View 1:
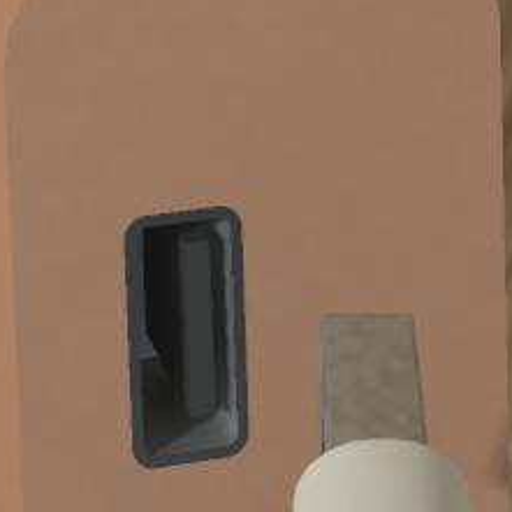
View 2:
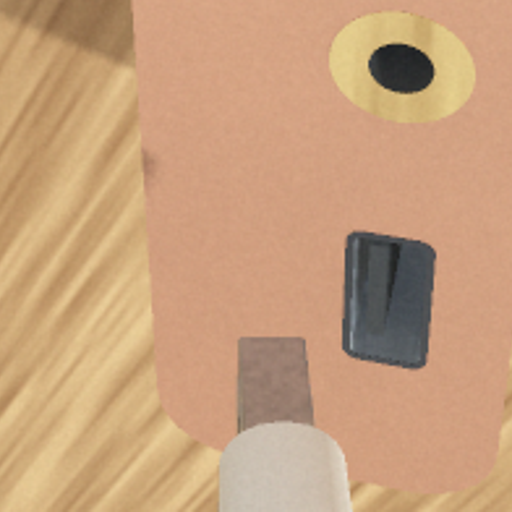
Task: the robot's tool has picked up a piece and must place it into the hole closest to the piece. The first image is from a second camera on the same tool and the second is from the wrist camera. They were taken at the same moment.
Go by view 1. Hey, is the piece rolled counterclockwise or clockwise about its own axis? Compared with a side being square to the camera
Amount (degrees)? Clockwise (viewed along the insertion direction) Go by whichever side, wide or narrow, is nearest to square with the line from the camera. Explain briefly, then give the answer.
Across its tip, its midline runs from [318, 410] to [410, 410]
Square to the camera, that would run from [318, 413] to [410, 407]
So it's rolled about 4° clockwise
Answer: 4 degrees clockwise
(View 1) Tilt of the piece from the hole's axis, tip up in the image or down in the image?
Up
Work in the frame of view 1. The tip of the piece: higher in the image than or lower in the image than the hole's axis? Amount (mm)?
0.2 mm higher
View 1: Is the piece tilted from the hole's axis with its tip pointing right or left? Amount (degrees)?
14 degrees right
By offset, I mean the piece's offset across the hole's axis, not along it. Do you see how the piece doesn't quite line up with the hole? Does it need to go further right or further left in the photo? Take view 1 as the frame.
It needs to go further left.
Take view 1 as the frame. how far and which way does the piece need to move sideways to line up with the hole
6.3 mm left
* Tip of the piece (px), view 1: [364, 410]
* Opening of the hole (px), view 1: [187, 337]
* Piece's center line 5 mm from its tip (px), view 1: [369, 483]
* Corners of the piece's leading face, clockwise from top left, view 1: [320, 309], [414, 309], [407, 508], [317, 508]
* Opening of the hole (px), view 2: [387, 301]
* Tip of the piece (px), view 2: [269, 408]
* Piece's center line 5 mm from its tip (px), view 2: [273, 459]
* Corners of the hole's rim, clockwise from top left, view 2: [354, 235], [427, 248], [418, 364], [349, 351]
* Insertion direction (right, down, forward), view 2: [0.25, -0.57, 0.78]
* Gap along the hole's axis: 10.9 mm
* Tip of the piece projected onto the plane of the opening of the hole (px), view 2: [301, 285]
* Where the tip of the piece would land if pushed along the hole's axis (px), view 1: [302, 322]
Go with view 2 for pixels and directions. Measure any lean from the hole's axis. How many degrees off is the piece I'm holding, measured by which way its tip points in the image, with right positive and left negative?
-13°
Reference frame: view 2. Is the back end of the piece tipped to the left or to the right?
right
